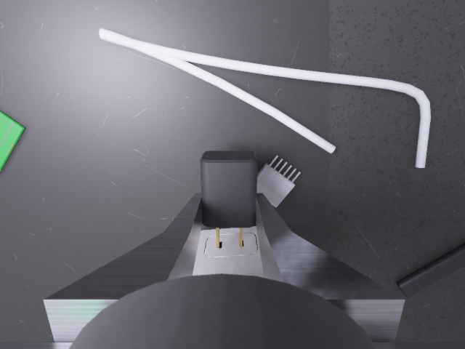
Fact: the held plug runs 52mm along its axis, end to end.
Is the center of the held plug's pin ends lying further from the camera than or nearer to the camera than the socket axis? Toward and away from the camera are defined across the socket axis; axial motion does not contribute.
Nearer
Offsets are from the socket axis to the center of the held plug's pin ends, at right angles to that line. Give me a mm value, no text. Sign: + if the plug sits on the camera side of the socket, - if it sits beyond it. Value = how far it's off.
7
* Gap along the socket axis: 4 mm
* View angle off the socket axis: 59 deg
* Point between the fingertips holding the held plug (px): [229, 203]
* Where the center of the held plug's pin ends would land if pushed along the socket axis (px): [230, 251]
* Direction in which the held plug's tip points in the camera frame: [0.00, 0.95, 0.32]
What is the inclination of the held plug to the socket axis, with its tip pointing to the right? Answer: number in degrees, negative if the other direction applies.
-5
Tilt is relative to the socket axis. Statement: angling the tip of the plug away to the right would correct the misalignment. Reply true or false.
true
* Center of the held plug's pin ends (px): [229, 244]
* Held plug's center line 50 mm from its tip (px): [229, 158]
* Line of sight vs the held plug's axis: 57 deg
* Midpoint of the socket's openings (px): [230, 244]
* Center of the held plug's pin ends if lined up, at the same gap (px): [230, 238]
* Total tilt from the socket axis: 5 deg
